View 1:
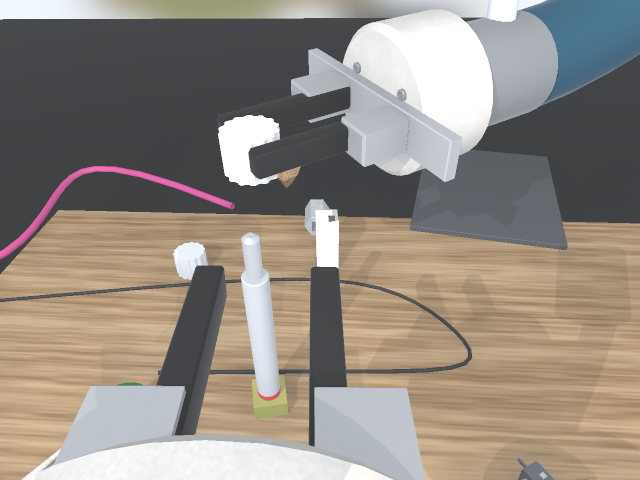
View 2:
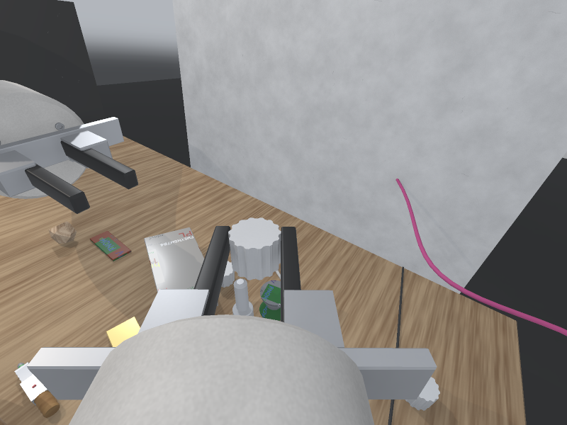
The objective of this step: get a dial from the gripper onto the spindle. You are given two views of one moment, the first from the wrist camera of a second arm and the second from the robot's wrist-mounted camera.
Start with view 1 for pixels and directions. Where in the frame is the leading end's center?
[253, 169]
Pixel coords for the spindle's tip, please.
[249, 235]
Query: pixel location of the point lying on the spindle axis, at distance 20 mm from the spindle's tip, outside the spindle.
[245, 198]
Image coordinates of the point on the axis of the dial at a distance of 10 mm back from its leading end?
[251, 149]
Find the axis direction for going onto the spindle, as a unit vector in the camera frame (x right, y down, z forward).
[0.01, 0.76, 0.65]
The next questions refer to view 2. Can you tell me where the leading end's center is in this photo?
[256, 262]
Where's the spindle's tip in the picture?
[240, 281]
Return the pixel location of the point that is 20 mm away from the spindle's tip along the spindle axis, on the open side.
[237, 256]
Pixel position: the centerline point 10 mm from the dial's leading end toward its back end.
[255, 247]
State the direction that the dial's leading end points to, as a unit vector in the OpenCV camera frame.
[-0.02, 0.84, 0.54]
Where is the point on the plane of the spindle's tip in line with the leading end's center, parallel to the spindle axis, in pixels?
[257, 294]
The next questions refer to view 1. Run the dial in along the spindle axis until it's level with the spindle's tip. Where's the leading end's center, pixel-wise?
[258, 215]
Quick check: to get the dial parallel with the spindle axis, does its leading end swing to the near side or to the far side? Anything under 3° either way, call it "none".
none
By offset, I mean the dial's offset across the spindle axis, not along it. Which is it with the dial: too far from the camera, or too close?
Too far from the camera, 14 mm.
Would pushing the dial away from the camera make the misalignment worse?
Yes
